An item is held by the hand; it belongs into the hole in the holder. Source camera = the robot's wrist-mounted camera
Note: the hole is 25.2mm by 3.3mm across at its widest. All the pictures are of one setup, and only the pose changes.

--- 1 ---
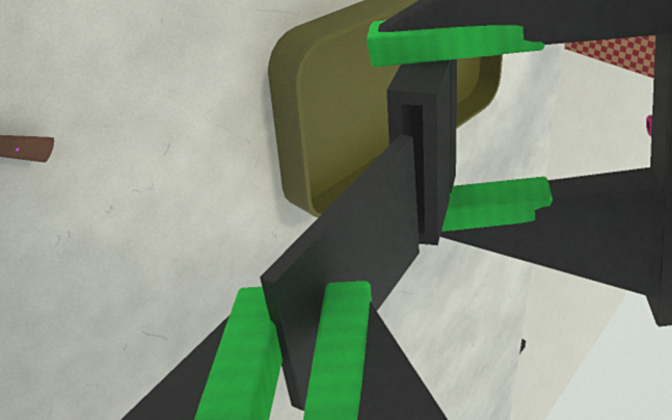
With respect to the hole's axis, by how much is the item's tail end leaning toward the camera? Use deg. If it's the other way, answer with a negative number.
-9.4
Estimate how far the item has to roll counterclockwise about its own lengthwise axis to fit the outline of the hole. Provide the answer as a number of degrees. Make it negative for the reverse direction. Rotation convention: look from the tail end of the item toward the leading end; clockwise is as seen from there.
0.0
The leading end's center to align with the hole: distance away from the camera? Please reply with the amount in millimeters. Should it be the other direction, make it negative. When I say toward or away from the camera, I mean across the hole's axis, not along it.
-2
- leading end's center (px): (411, 196)

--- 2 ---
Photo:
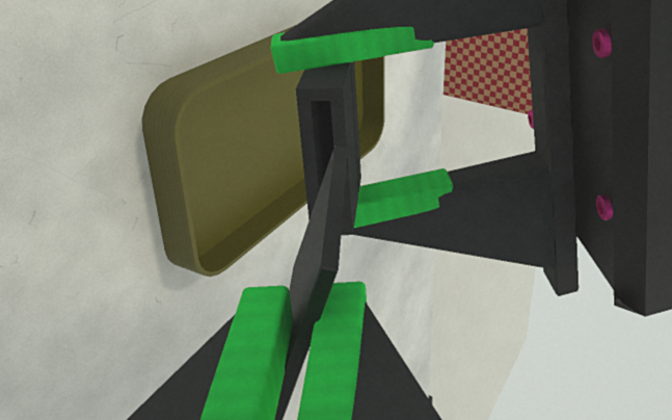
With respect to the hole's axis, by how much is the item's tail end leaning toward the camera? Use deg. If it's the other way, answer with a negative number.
1.1
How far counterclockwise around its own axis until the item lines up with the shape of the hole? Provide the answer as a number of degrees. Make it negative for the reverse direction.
20.5
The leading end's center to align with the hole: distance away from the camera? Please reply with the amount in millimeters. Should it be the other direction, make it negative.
-2
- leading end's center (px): (319, 208)

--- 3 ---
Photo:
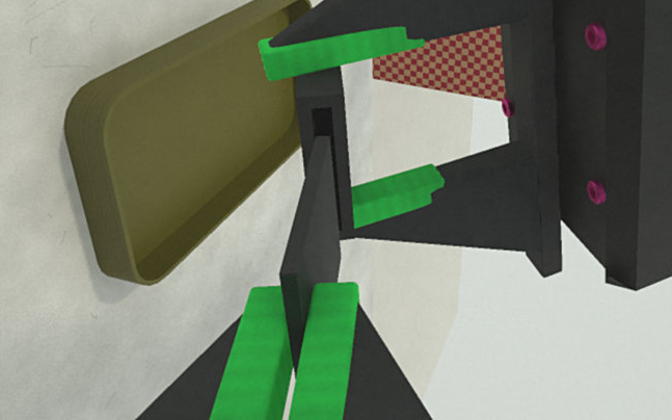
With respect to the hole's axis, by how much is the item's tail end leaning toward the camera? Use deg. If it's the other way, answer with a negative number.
-2.1
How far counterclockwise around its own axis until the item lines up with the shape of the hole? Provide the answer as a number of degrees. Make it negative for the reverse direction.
-0.3
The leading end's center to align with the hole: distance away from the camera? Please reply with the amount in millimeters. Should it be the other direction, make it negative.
0
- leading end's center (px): (329, 199)

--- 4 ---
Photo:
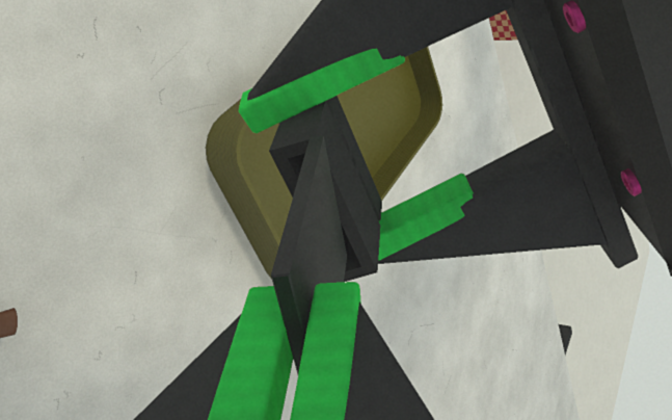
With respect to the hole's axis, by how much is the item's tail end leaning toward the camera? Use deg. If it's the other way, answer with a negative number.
0.0
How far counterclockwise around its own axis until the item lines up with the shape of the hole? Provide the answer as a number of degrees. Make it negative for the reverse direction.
11.9
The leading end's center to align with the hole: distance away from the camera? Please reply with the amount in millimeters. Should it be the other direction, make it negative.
5
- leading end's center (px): (329, 199)
